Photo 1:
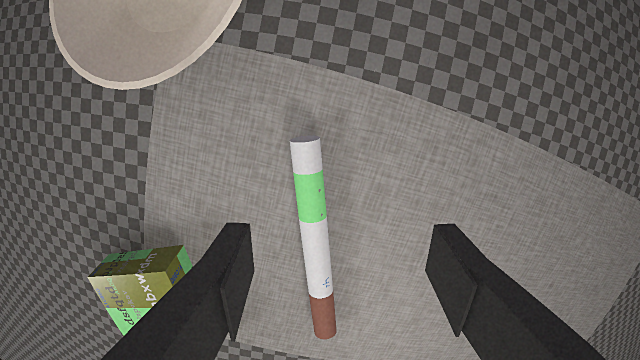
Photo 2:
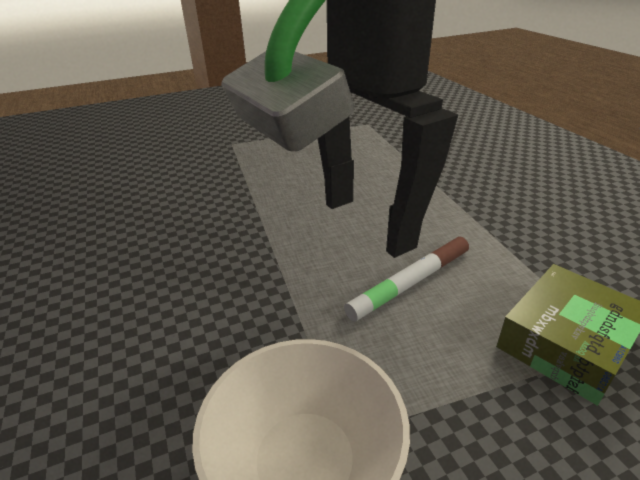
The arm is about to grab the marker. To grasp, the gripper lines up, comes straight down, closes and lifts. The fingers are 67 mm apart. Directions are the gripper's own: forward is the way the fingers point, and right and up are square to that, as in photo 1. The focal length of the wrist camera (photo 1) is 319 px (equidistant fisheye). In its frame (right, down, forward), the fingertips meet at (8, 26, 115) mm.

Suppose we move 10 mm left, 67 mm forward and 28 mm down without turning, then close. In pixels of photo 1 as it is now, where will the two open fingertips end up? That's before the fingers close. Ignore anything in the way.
(260, 227) and (372, 228)

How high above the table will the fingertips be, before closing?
5 mm

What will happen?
It's held firmly, and lifts cleanly.

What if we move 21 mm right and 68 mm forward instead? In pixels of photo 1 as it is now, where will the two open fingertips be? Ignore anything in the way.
(311, 184) and (426, 186)

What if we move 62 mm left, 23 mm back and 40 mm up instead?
(56, 163) and (244, 162)

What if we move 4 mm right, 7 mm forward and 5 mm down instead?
(266, 249) and (431, 249)

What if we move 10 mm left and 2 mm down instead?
(227, 251) and (403, 254)
